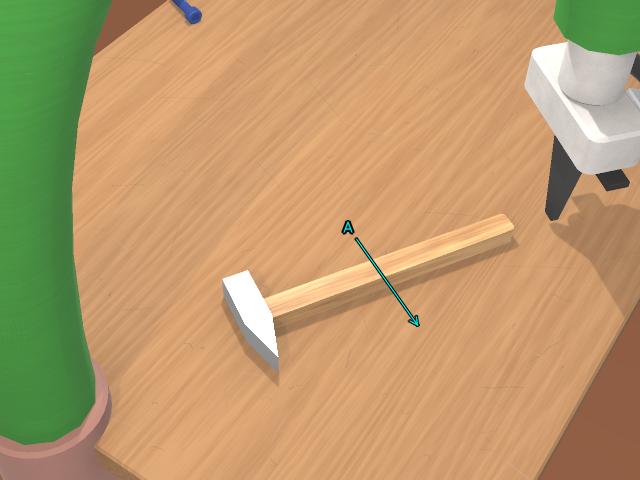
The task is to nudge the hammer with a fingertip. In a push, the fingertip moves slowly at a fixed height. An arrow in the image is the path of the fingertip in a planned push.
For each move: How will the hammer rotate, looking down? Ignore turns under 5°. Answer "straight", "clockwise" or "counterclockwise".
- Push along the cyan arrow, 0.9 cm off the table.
clockwise
